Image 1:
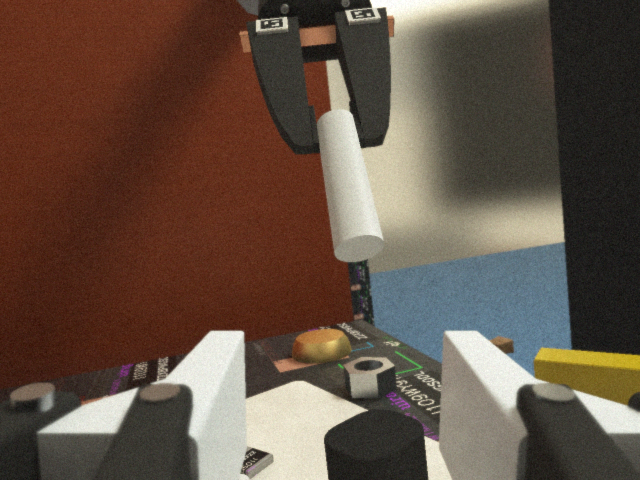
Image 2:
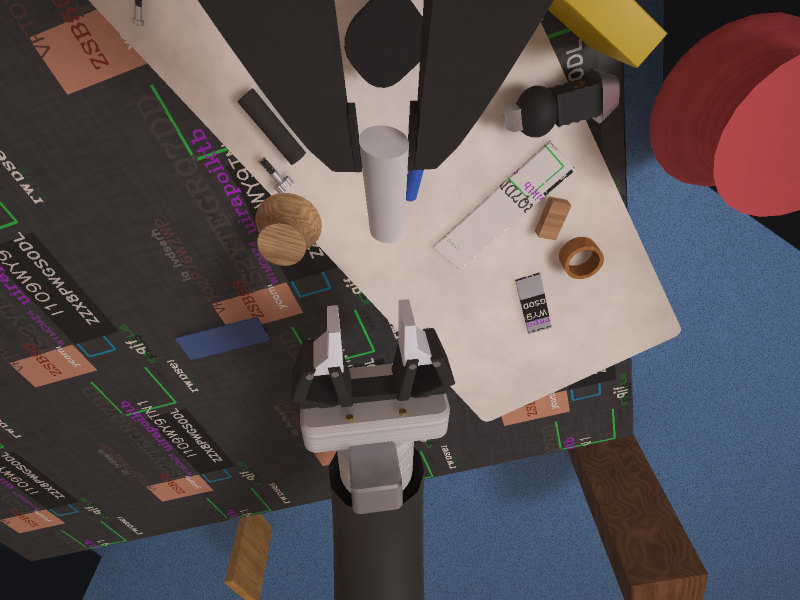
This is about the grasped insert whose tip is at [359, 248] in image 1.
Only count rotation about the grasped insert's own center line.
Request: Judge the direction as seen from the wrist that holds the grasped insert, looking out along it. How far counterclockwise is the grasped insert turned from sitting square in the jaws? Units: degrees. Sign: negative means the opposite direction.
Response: -14
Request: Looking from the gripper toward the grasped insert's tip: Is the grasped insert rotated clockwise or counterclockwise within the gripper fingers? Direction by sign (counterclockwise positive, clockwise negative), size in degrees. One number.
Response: -14
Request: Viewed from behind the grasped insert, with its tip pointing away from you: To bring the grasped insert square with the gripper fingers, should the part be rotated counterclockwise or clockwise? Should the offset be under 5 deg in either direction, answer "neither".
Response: counterclockwise
